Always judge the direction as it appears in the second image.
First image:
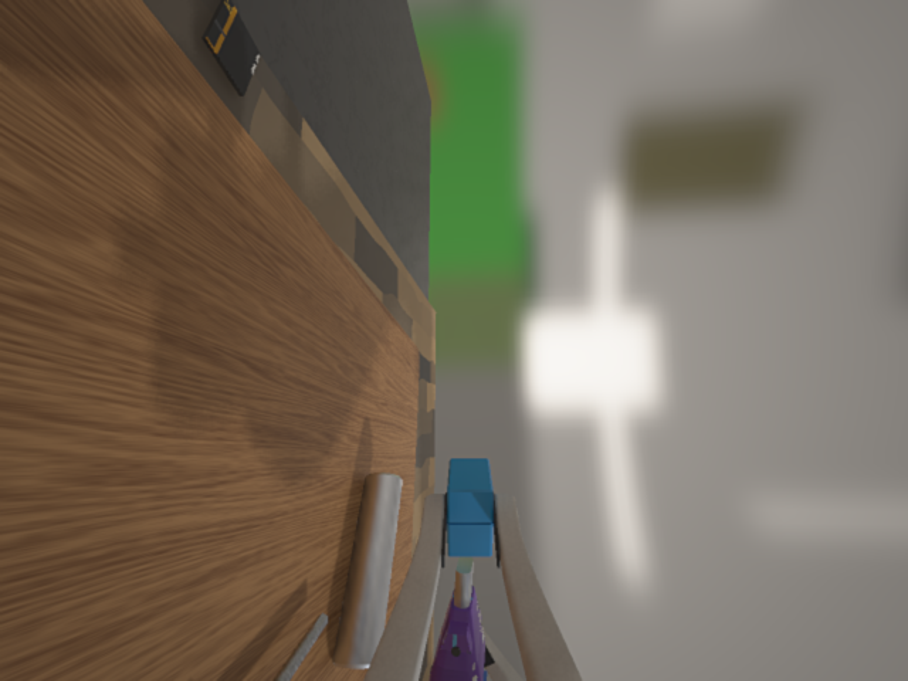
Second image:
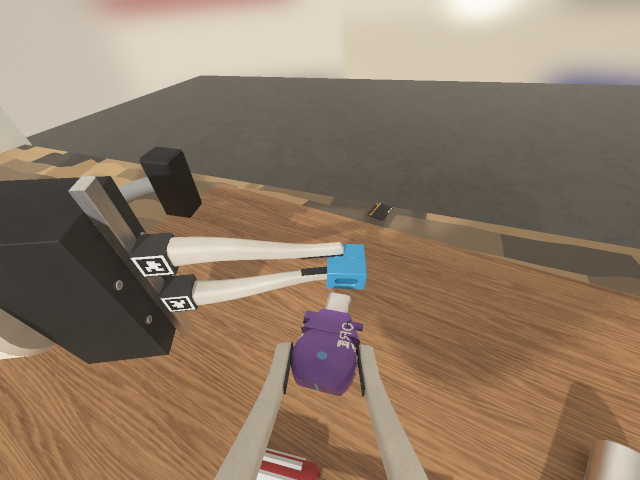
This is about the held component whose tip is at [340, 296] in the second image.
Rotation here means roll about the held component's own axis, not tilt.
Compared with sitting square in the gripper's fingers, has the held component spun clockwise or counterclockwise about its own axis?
counterclockwise
